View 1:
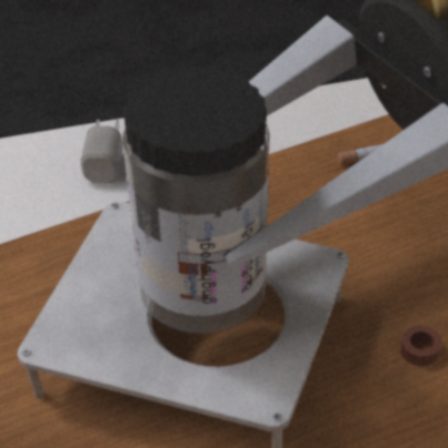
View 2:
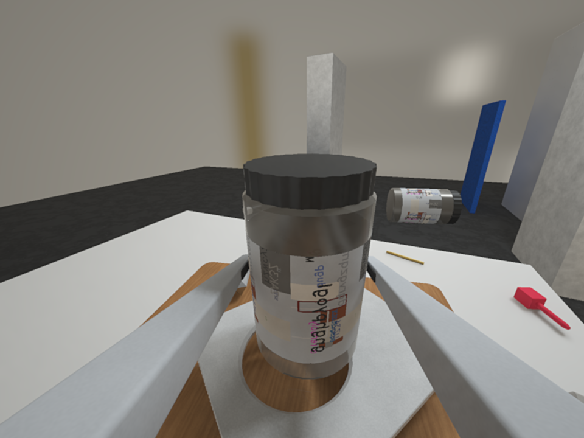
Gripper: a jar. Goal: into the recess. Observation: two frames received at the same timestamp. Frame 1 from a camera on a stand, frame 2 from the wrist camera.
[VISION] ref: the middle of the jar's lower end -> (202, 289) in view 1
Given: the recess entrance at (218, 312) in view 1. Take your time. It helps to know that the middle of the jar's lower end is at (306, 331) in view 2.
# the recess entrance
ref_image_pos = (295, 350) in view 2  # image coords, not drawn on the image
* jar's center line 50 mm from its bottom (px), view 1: (199, 213)
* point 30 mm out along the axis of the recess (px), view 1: (215, 271)
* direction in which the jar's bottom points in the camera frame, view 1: [-0.01, 0.62, 0.78]
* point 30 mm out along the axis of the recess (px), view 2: (294, 314)
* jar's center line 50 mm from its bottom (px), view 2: (307, 266)
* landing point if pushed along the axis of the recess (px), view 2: (306, 345)
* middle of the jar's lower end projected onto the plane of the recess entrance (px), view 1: (204, 306)
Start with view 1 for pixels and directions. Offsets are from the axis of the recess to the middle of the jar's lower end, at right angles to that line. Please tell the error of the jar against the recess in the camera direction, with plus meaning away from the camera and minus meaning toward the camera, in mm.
+4 mm
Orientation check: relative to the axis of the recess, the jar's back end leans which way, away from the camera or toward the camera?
away
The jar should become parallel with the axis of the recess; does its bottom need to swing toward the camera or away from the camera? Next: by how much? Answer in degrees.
away, 2°
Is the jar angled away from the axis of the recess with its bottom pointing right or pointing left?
left
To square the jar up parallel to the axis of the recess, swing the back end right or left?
left
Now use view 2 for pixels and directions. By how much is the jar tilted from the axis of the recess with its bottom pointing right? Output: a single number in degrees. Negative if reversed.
-1
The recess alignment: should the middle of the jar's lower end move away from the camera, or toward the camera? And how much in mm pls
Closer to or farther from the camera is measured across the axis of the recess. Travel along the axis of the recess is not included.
toward, 4 mm
